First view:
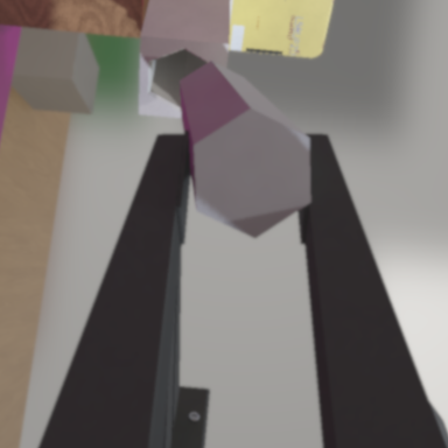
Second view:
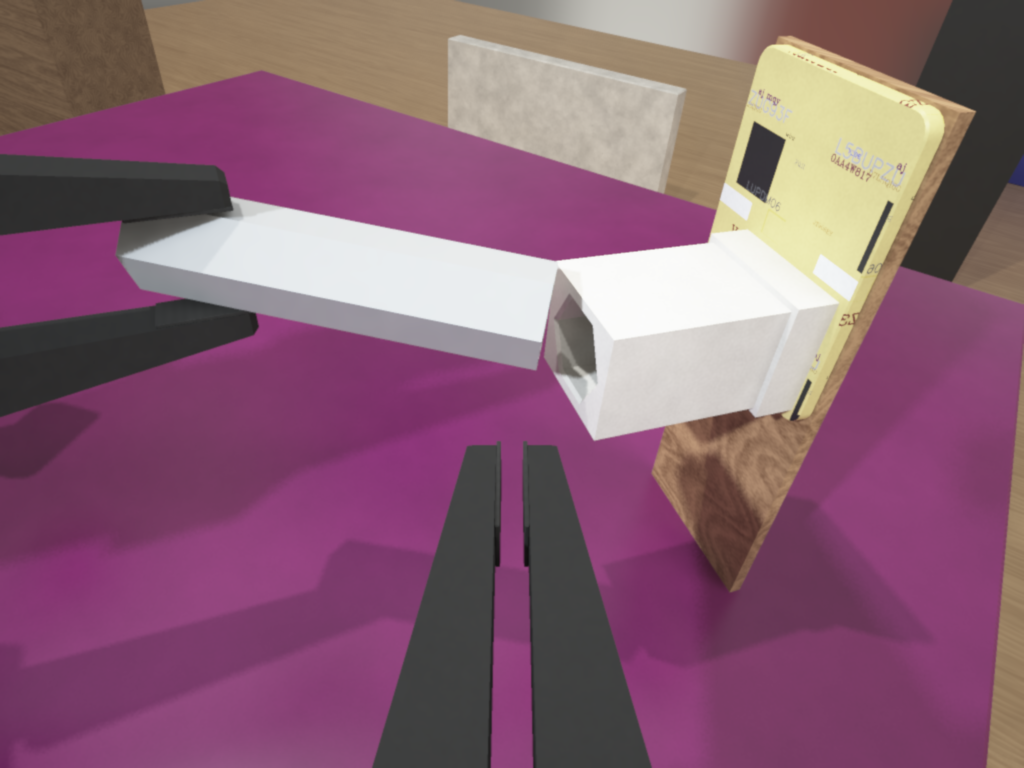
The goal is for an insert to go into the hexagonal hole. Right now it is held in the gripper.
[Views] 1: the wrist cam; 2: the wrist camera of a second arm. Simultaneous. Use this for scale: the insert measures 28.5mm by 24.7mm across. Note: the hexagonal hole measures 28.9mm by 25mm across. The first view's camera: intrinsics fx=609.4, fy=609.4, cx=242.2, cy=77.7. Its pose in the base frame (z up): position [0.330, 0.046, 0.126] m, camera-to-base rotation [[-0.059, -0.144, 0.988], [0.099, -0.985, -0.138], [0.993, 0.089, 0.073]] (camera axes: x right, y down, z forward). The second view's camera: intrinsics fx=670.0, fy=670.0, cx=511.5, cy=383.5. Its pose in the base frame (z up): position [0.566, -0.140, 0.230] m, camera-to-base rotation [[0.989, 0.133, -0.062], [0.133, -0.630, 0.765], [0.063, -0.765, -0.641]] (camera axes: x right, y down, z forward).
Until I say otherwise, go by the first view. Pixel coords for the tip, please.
(212,97)
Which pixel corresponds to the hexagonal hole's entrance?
(182,80)
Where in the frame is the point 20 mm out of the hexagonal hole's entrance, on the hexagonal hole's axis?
(178,111)
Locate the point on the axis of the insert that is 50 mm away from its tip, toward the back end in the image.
(225,122)
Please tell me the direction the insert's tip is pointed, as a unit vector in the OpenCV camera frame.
[-0.13, -0.12, 0.98]
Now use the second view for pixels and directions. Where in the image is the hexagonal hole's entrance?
(574,349)
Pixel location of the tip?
(547,316)
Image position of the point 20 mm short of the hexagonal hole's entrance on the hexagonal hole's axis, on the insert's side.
(505,360)
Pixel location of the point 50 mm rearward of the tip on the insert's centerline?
(360,278)
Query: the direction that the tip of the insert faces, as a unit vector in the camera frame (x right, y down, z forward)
[0.98, 0.20, -0.04]
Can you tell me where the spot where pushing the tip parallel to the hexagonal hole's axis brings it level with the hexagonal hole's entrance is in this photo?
(580,311)
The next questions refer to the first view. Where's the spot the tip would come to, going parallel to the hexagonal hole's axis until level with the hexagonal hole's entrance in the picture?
(213,83)
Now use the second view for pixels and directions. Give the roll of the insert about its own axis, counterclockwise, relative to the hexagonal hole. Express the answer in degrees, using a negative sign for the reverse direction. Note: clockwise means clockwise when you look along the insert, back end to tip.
7
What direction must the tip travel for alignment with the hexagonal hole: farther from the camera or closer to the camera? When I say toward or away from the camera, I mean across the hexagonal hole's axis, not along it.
Farther
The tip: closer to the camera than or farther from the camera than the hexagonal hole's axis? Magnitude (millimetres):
Closer, 7.6 mm
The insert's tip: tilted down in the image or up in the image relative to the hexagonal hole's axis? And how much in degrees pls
Down, 20 degrees
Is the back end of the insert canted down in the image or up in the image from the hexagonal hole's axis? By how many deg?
Up, 20 degrees
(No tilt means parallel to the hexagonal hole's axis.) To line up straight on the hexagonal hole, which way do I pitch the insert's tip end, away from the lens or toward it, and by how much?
Away from the lens, 21°
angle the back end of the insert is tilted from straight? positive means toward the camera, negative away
-21°
